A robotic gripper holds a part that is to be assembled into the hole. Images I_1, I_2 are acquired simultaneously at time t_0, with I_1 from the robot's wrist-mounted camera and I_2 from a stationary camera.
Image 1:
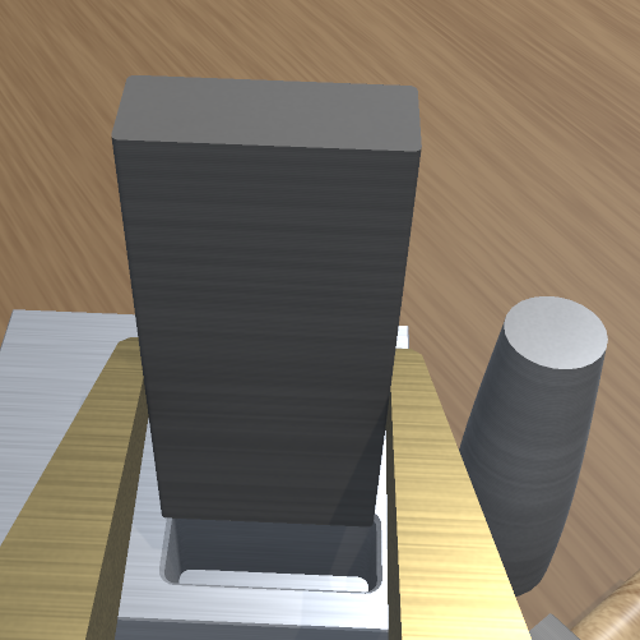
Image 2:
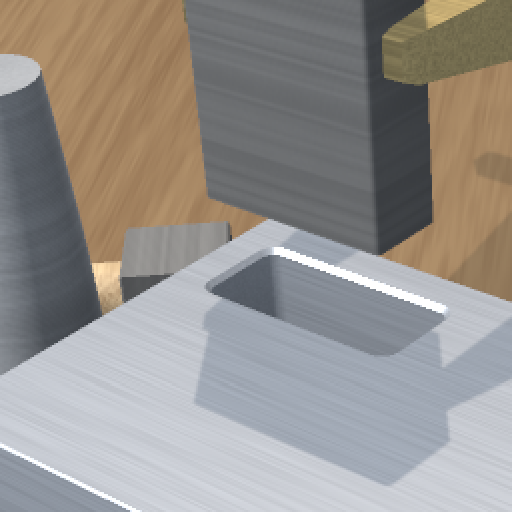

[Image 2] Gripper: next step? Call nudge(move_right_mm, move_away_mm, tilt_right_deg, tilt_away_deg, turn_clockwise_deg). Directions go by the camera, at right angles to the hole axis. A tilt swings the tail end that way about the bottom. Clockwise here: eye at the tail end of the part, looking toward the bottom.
nudge(0.0, 0.9, 0, 0, 0)
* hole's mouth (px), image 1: (272, 546)
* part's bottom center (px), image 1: (269, 489)
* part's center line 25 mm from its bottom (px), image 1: (269, 393)
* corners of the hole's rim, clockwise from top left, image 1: (173, 504), (376, 513), (377, 589), (162, 580)
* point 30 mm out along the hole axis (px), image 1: (272, 443)
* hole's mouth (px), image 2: (325, 299)
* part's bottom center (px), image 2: (318, 208)
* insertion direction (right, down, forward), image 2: [0.07, 0.80, 0.60]
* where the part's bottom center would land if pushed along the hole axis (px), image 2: (325, 302)
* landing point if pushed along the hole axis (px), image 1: (269, 543)
